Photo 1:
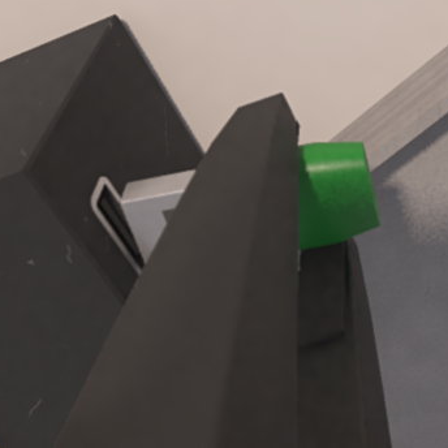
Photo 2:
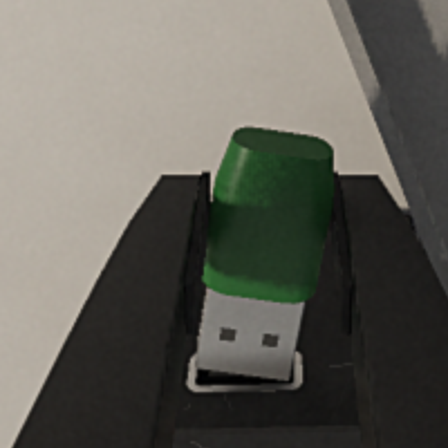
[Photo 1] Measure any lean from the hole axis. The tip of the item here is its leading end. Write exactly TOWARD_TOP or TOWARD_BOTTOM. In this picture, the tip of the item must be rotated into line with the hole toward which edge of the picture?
TOWARD_BOTTOM

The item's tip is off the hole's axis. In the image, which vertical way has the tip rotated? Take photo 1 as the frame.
Up

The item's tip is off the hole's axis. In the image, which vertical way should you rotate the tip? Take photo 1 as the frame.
Down

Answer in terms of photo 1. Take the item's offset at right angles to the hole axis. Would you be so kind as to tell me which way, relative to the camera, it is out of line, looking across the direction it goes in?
Toward the camera

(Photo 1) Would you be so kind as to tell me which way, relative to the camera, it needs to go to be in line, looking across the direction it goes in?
Away from the camera

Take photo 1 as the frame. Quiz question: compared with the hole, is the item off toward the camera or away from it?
Toward it

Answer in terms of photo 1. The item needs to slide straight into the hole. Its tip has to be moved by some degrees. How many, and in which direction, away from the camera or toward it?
5.6 degrees, away from the camera.

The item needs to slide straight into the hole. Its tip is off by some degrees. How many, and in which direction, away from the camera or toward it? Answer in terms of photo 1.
5.6 degrees, toward the camera.
